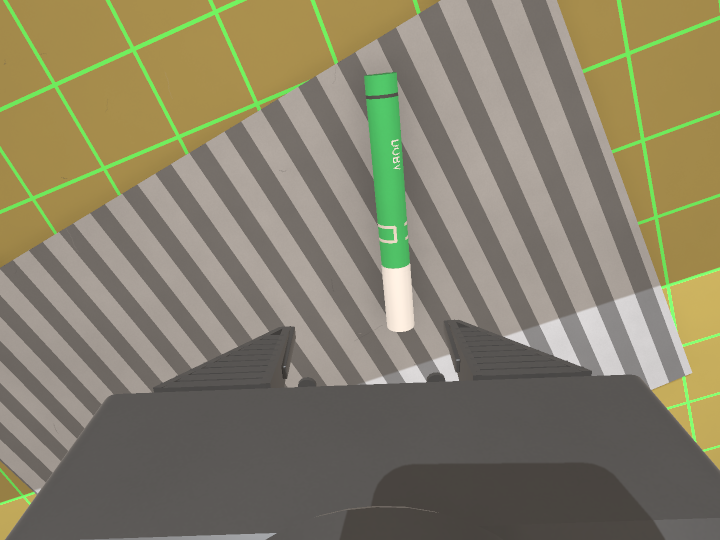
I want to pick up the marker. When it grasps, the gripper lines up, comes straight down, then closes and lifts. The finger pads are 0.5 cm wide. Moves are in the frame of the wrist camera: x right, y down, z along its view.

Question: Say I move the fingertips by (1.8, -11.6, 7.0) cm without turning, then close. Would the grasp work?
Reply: Yes.

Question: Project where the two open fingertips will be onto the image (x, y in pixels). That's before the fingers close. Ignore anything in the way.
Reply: (348, 79) and (456, 74)

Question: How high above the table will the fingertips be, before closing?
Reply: 0.5 cm
